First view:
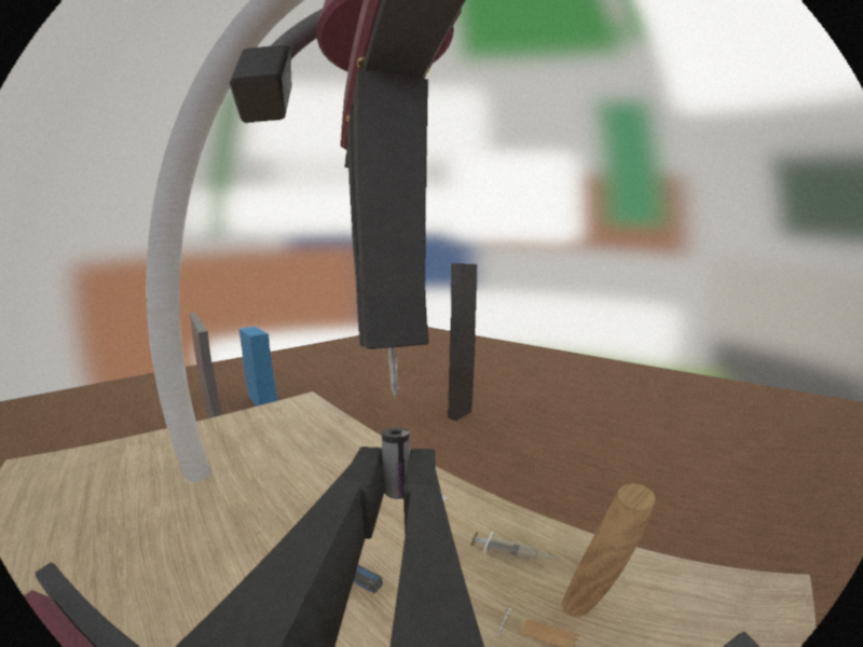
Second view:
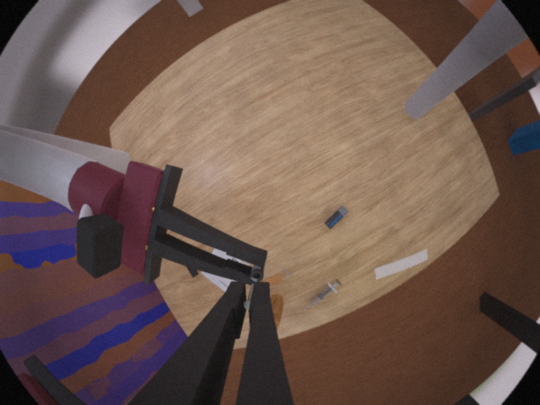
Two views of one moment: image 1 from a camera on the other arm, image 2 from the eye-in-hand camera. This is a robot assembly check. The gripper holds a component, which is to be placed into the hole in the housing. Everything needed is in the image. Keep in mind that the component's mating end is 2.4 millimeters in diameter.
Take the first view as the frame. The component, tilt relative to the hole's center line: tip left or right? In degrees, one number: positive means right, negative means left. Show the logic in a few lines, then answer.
Tip at x=395, y=399
10 mm back along its center line: x=393, y=368
If it were straight, that would be at x=395, y=368
The difference has a component of 2.0 px left
At about 3.16 px/mm, that's 2.0 / 3.16 = 0.6 mm
Its back end leans asin(0.6 / 10) = 3° that way, so its tip points right
So: 3
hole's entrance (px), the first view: x=395, y=432
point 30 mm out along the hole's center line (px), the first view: x=393, y=342
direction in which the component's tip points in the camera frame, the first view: [0.06, 1.00, 0.00]
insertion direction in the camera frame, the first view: [0.00, 1.00, 0.00]
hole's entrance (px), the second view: x=256, y=276
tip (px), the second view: x=253, y=283
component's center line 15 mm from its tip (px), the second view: x=250, y=293
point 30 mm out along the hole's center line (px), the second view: x=252, y=297
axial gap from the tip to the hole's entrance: 11.8 mm
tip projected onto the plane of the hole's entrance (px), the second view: x=254, y=276
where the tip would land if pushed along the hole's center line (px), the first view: x=396, y=433
